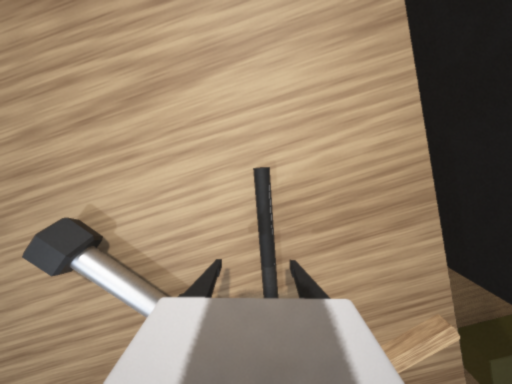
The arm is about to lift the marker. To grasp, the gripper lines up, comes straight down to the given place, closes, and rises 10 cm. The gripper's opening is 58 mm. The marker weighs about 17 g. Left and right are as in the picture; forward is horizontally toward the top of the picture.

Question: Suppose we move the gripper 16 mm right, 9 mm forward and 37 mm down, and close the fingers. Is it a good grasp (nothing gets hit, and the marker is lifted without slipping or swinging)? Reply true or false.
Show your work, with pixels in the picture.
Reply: Open fingertips: (243, 235) and (299, 236)
Their height above the table: 5 mm
Way in: clear.
The fingers overlap it by 11 mm from their tips.
Width at the pads: 16 mm
Once gripped, the pads press on it head-on.
Weight: about 17 g
Center of mass: (266, 236), 0 mm horizontally from the middle of where it's gripped
The pads can hold that.
Answer: true
